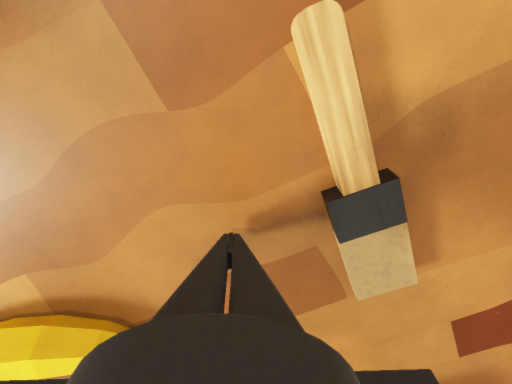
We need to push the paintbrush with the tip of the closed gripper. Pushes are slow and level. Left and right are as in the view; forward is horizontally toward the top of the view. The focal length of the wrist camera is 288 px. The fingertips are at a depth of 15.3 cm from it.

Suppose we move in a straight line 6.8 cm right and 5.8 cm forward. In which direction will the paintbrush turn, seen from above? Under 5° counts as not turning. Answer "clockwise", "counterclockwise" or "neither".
clockwise
